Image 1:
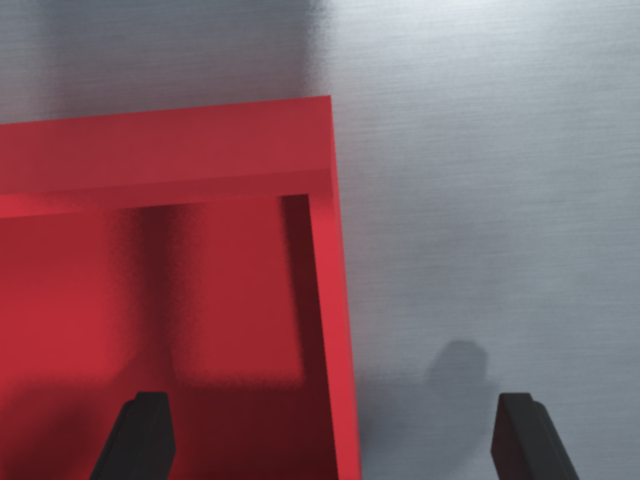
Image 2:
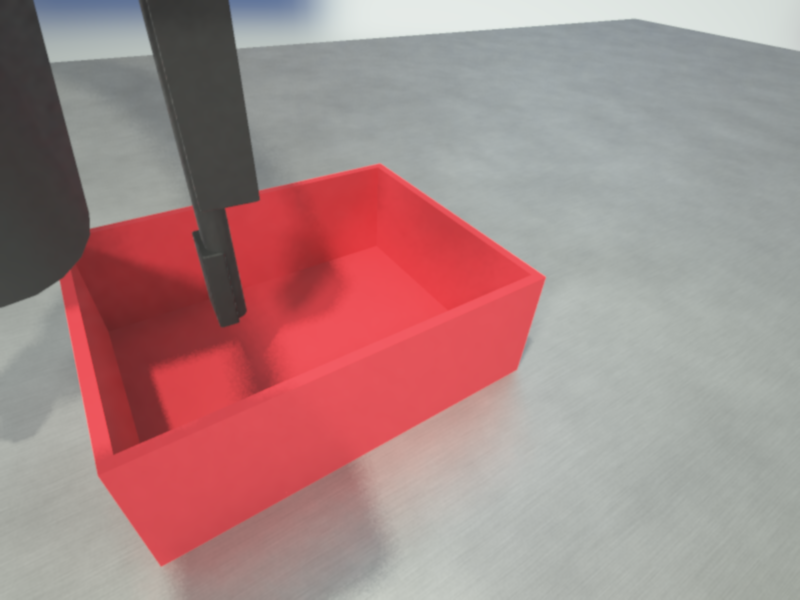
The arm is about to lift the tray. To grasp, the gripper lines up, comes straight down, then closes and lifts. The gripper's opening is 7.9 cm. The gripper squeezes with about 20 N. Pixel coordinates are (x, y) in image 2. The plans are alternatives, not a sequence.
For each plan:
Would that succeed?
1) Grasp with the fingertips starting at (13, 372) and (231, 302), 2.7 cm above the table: Yes.
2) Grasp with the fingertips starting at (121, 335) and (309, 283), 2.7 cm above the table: No.
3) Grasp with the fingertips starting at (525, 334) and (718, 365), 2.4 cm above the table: No.
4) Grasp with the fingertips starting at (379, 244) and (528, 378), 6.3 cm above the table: No.
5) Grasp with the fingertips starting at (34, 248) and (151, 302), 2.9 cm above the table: Yes.
